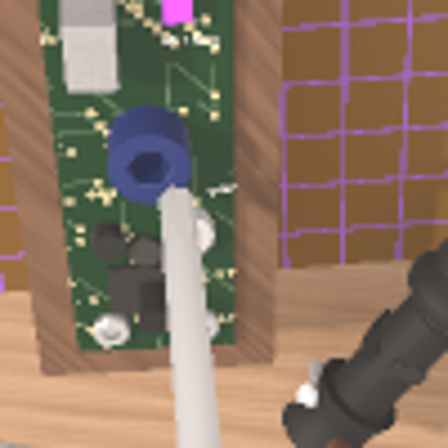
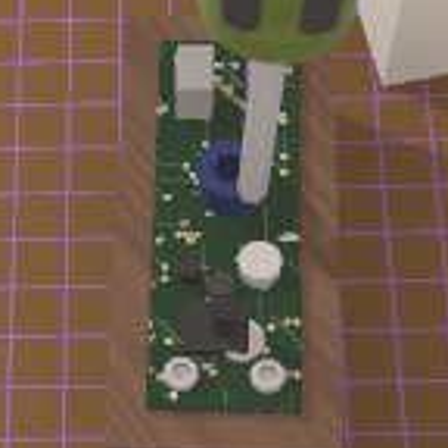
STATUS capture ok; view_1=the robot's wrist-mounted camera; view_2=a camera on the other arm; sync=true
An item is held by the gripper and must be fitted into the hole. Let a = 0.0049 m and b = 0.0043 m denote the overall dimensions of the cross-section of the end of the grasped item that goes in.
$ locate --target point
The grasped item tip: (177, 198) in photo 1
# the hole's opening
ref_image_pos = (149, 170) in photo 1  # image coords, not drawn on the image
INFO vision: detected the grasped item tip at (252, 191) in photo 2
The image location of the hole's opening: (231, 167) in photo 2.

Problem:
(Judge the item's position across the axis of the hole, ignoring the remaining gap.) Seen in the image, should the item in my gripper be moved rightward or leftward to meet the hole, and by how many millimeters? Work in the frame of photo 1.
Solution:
Leftward, 3.4 mm

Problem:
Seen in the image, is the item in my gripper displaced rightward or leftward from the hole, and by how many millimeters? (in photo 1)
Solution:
Rightward, 3.4 mm

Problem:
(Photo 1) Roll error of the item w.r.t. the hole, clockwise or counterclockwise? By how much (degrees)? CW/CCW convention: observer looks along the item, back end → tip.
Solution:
Hard to tell from this view: somewhere between 15.0° clockwise and 13.0° counterclockwise. I'd look again from closer, or from another side.

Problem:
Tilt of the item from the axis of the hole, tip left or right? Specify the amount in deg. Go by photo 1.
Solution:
1.0° left

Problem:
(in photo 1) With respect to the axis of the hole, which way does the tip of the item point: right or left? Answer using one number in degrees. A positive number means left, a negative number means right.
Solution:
1.0

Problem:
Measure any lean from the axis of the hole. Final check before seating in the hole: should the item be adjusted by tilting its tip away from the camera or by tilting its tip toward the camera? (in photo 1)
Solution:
It should be adjusted by tilting its tip 3.1° away from the camera.

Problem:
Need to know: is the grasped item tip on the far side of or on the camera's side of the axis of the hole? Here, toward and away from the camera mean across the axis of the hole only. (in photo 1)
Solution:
Far side

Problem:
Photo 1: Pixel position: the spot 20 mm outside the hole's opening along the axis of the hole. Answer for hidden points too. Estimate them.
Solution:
(153, 267)

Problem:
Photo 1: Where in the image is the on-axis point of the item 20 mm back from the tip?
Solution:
(186, 302)

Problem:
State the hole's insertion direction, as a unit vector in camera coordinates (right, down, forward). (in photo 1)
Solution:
[-0.09, -0.70, 0.71]

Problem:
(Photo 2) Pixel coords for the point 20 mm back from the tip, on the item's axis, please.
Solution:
(260, 129)

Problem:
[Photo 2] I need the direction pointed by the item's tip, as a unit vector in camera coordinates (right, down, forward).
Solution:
[0.02, 0.36, 0.93]

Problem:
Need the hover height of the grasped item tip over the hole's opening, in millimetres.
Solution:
0.3

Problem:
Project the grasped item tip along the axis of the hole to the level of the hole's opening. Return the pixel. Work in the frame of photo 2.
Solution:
(252, 192)

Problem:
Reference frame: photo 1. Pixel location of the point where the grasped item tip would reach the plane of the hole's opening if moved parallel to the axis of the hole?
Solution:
(177, 196)

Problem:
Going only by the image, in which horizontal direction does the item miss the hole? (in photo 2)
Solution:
Rightward

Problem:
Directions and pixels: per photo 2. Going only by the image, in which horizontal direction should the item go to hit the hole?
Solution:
Leftward

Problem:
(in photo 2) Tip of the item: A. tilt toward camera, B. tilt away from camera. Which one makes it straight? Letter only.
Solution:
A

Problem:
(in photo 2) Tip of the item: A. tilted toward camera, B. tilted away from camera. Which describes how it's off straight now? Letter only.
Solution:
B
